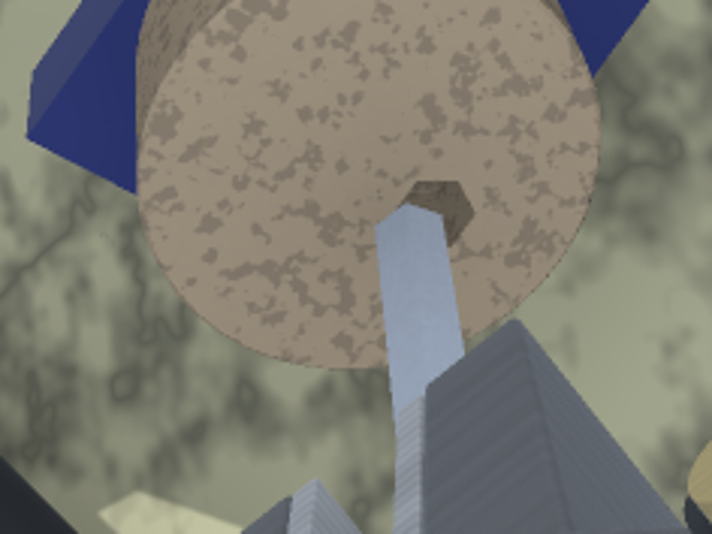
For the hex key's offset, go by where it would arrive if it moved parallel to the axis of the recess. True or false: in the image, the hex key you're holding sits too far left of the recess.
True

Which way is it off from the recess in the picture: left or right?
Left

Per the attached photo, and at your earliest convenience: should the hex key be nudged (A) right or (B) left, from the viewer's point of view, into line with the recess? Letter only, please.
A

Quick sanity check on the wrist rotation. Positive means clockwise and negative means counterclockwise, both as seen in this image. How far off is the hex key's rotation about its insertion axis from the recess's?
17°

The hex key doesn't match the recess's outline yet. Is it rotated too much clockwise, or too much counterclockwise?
It's rotated too much clockwise.

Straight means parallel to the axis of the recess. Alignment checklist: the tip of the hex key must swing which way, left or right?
left

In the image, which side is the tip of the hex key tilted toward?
Right

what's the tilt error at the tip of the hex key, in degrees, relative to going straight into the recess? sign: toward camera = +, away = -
-4°

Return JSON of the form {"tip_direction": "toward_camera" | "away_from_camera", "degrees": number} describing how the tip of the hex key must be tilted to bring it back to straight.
{"tip_direction": "toward_camera", "degrees": 4}

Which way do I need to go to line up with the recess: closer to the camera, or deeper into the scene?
Closer to the camera.

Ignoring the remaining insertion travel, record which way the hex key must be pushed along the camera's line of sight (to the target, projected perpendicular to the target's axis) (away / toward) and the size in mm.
Toward, 1.0 mm
